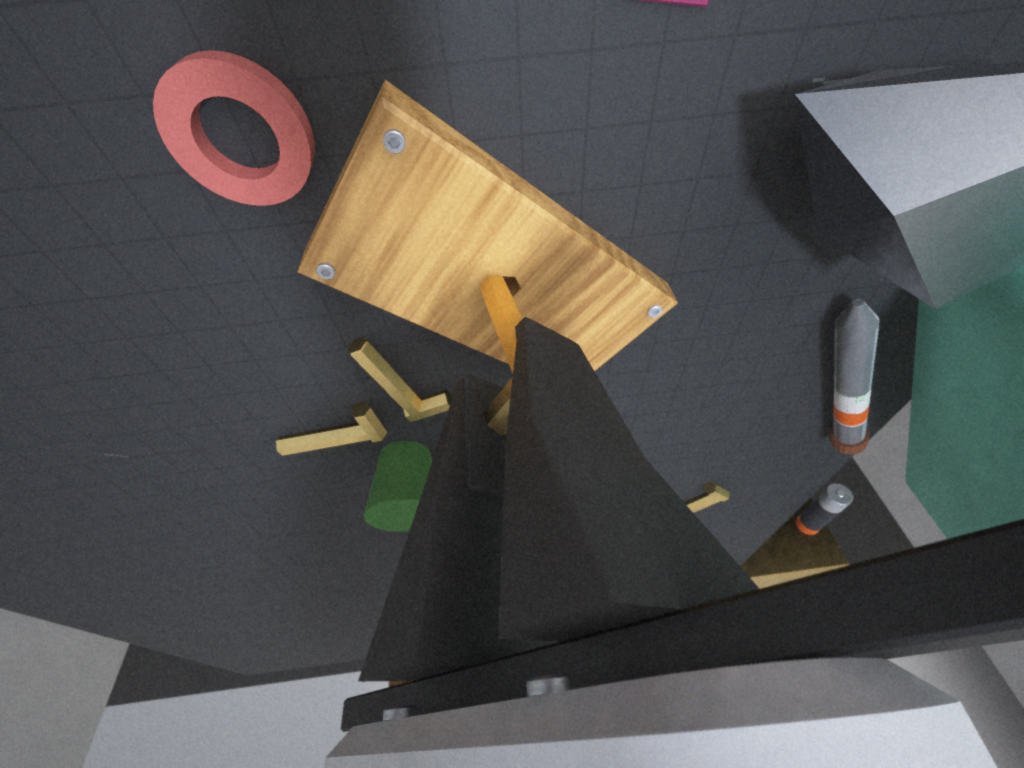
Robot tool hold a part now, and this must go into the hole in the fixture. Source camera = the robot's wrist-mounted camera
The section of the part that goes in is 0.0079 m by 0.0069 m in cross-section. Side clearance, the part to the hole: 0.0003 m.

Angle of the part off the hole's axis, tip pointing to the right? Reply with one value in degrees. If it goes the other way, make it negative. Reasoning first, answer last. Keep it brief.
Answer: Tip at (493, 285)
20 mm back along its center line: (511, 327)
If it were straight, that would be at (500, 336)
The difference has a component of 12.2 px to the right
At about 4.09 px/mm, that's 12.2 / 4.09 = 3.0 mm
Its back end leans asin(3.0 / 20) = 9° that way, so its tip points to the left
So: -9
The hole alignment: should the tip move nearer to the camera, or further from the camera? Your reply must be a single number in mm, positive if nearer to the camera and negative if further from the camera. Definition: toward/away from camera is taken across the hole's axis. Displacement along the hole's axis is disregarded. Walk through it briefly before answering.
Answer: Tip at (493, 285), hole at (505, 288)
Gap along the axis ≈ 0.8 mm
Pushed straight in, it lands at (493, 284)
Its miss has a component of 6.0 px nearer to the camera
Scale that way ≈ 2.91 px/mm
Offset = 6.0 / 2.91 = 2.1 mm
So: -2.1
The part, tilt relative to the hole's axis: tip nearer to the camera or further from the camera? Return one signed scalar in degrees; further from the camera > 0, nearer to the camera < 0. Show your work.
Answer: Tip at (493, 285)
20 mm back along its center line: (511, 327)
If it were straight, that would be at (500, 336)
The difference has a component of 6.2 px nearer to the camera
At about 2.97 px/mm, that's 6.2 / 2.97 = 2.1 mm
Its back end leans asin(2.1 / 20) = 6° that way, so its tip points further from the camera
So: 6
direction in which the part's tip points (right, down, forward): [-0.25, -0.66, 0.71]
